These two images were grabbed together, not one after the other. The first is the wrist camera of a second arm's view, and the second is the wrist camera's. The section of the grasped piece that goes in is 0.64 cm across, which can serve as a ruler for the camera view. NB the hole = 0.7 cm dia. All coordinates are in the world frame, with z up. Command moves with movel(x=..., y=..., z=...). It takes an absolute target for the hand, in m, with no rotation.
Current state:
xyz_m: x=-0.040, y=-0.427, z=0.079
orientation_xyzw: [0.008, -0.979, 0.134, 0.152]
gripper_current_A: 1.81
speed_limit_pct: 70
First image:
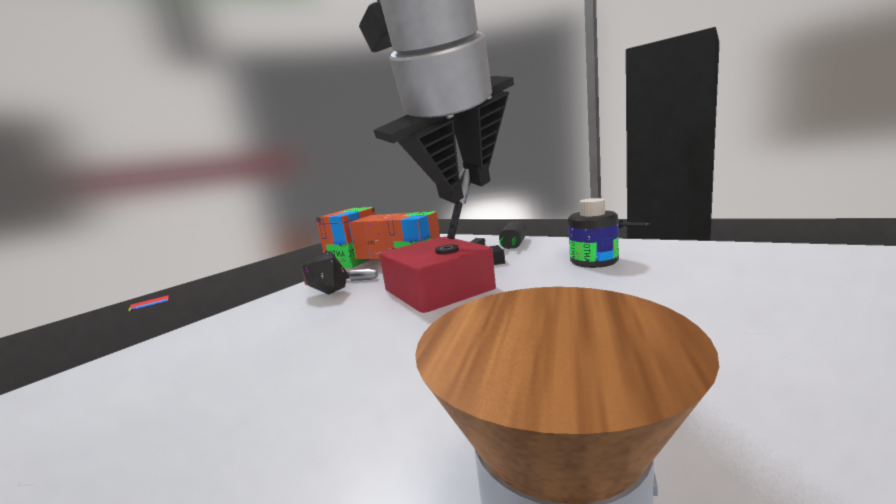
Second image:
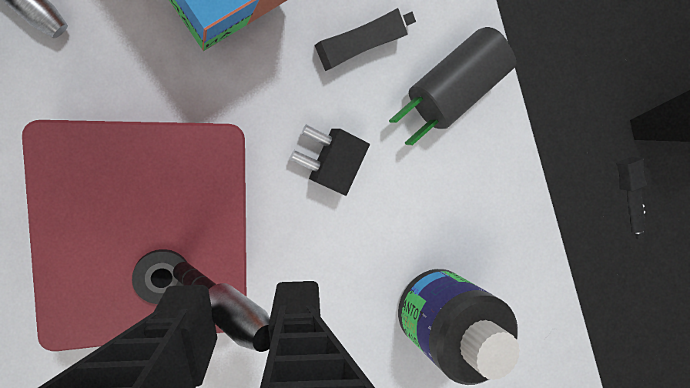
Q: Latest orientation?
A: [0.008, -0.979, 0.134, 0.152]
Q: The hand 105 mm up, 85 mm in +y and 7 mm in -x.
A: movel(x=-0.047, y=-0.342, z=0.184)
